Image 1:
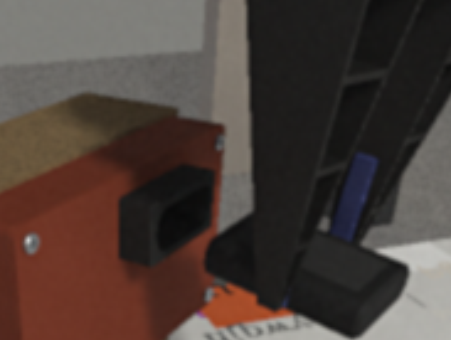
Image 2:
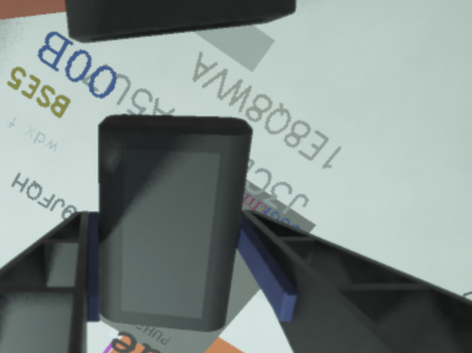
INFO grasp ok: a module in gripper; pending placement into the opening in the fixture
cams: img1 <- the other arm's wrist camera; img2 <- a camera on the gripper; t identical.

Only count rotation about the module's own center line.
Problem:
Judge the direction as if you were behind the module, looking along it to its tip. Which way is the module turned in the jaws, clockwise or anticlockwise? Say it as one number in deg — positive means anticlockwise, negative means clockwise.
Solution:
10
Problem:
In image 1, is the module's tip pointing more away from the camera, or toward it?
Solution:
Away
